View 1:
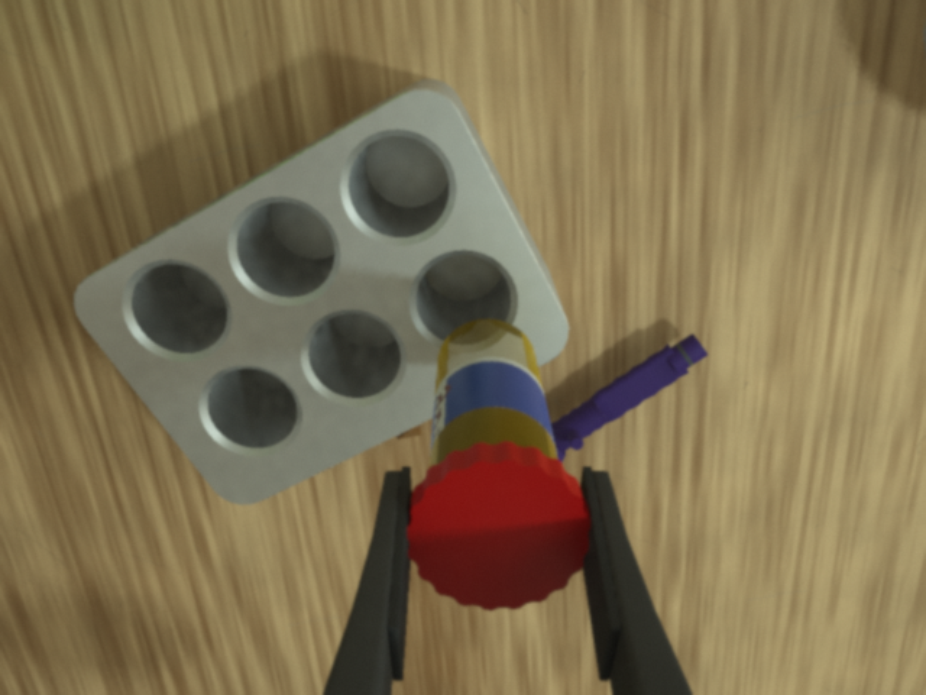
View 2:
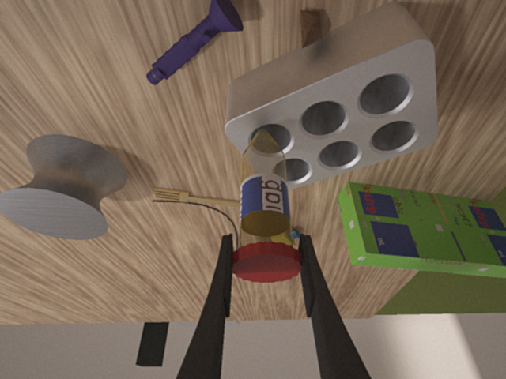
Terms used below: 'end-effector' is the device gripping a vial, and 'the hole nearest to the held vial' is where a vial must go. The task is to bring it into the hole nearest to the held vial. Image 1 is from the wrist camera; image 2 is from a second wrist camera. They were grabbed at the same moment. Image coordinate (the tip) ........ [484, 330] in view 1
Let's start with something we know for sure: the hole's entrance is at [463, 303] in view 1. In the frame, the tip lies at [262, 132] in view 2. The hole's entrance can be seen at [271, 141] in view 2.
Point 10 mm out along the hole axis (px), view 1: [463, 314]
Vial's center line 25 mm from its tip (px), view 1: [486, 365]
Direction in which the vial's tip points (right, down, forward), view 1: [0.00, -0.41, 0.91]
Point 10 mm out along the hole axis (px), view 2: [271, 151]
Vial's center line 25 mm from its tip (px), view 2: [263, 158]
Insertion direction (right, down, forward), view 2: [0.00, -0.79, 0.61]
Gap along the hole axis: 0.5 mm
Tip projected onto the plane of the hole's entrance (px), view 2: [262, 132]
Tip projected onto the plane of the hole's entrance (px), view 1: [484, 329]
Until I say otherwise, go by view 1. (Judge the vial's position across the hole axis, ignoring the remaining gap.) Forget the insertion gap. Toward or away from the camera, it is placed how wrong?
Too far away from the camera
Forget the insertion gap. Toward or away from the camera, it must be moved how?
Toward the camera
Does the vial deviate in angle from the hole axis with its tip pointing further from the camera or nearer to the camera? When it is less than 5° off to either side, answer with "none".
none
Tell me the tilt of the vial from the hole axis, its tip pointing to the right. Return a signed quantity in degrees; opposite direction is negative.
0
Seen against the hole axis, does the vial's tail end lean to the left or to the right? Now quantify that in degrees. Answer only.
0°
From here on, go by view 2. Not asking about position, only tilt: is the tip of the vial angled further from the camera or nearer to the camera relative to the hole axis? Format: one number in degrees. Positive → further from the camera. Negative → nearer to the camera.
+1
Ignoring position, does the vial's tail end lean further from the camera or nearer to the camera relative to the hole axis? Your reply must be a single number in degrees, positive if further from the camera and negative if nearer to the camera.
-1
